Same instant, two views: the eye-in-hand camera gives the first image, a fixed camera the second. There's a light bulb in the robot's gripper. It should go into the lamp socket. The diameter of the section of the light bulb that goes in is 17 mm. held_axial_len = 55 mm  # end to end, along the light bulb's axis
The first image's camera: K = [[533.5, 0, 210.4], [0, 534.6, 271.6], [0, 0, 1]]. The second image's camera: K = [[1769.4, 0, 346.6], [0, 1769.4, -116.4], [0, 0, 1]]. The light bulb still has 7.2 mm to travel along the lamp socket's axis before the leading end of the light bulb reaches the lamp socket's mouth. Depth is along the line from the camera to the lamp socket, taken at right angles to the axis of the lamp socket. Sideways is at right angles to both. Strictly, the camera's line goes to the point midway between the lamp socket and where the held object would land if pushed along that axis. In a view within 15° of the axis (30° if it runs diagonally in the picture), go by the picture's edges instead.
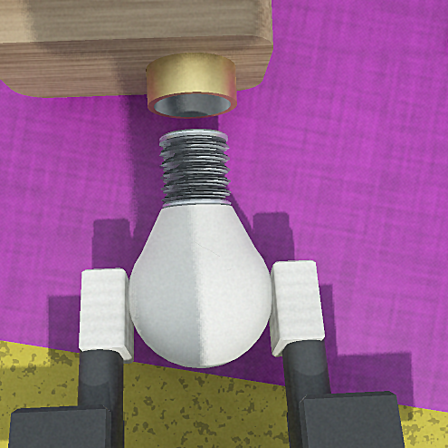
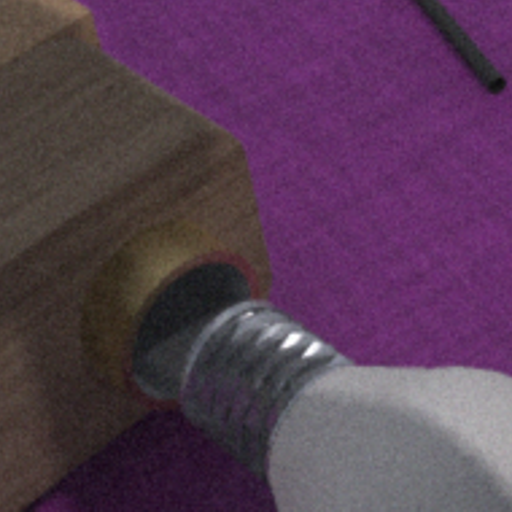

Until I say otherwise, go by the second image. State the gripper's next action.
It's lined up and straight, so slide it straight in.
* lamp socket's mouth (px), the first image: [192, 106]
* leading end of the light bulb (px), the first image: [193, 137]
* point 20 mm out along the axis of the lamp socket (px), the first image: [196, 190]
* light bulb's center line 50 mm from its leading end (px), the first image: [202, 346]
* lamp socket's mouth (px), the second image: [193, 330]
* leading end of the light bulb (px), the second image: [231, 361]
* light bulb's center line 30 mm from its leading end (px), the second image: [407, 498]
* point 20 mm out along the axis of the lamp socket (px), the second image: [301, 415]
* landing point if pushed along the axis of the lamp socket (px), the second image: [193, 331]
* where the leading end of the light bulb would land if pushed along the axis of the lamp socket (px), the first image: [192, 106]
